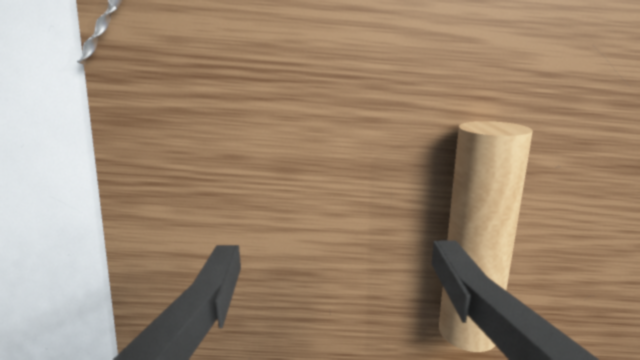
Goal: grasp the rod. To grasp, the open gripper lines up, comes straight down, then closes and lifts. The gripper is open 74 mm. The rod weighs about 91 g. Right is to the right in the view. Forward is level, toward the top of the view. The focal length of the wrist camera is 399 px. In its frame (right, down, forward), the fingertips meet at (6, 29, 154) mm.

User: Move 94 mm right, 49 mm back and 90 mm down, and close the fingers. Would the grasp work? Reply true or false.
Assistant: true
